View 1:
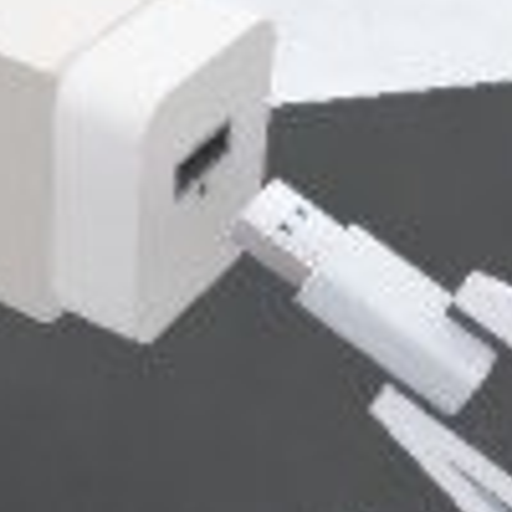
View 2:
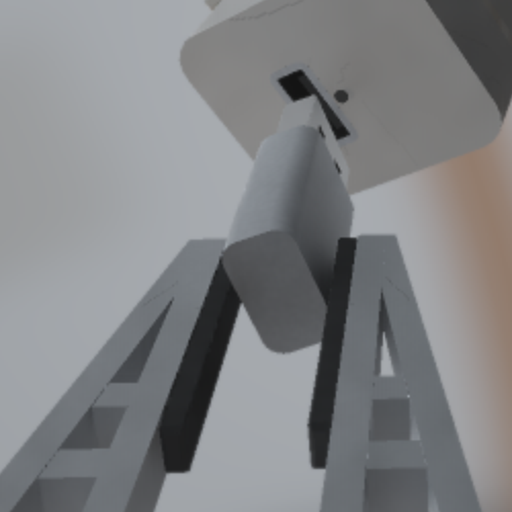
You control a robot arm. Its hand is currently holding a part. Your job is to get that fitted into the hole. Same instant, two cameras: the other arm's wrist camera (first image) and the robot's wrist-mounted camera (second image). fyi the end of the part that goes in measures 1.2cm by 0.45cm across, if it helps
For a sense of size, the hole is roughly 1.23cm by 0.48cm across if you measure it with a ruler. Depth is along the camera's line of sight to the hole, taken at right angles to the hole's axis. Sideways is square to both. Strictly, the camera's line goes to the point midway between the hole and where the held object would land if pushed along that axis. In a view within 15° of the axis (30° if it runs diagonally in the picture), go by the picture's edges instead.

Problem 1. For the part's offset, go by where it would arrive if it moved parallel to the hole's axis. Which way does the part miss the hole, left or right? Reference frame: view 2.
right
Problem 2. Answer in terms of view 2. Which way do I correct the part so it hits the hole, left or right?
left
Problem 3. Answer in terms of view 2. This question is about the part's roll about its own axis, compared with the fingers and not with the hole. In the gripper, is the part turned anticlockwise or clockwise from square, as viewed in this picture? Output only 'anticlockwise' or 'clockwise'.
anticlockwise
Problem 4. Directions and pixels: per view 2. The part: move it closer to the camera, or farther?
Farther
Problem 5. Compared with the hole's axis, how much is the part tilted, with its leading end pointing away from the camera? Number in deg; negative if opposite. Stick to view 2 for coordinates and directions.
+19.5
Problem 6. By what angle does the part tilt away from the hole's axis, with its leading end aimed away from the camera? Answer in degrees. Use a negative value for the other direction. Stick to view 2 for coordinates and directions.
+19.5
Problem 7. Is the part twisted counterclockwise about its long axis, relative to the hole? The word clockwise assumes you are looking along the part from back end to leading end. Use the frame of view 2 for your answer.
no
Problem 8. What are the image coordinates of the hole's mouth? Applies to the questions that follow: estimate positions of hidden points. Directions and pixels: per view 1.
(203, 157)
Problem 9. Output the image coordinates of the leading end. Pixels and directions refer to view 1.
(250, 206)
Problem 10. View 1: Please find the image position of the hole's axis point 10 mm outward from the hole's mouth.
(268, 184)
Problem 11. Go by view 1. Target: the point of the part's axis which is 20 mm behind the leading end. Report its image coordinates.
(372, 297)
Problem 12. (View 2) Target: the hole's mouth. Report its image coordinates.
(314, 107)
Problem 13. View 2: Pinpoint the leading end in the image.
(317, 138)
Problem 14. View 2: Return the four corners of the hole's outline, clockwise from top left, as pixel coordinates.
(276, 79), (301, 68), (351, 134), (326, 144)
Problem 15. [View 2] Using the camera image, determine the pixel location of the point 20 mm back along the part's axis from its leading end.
(299, 210)
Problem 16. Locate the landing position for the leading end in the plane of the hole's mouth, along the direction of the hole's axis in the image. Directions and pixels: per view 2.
(338, 103)
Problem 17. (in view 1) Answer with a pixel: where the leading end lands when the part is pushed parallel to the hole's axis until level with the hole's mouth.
(198, 184)
